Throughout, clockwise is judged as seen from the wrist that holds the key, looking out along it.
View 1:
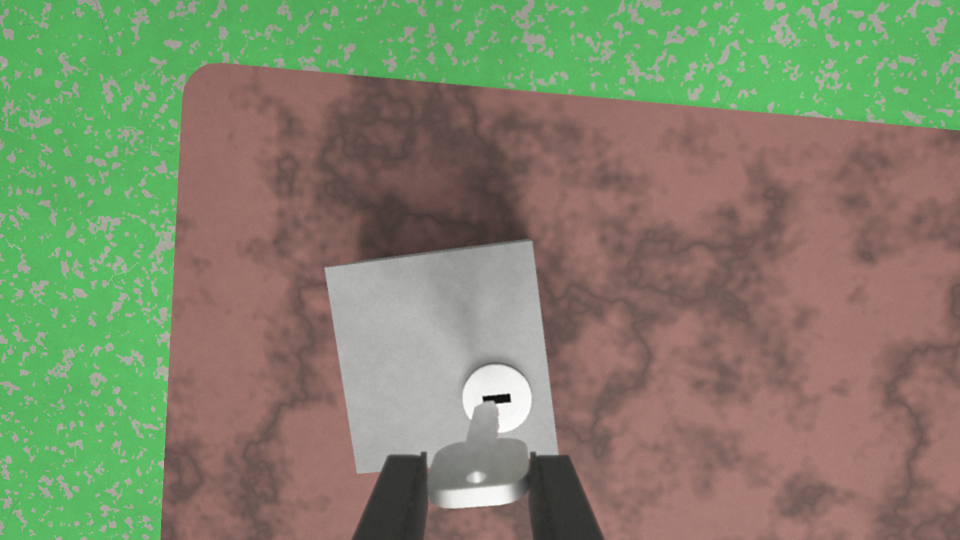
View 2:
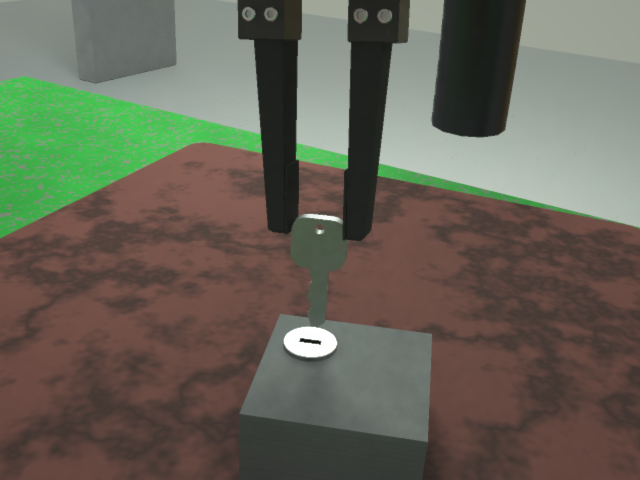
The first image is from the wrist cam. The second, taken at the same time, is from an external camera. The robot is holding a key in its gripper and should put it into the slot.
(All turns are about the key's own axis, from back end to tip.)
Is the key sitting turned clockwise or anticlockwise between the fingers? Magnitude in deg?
8° anticlockwise

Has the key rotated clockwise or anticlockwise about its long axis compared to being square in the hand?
anticlockwise
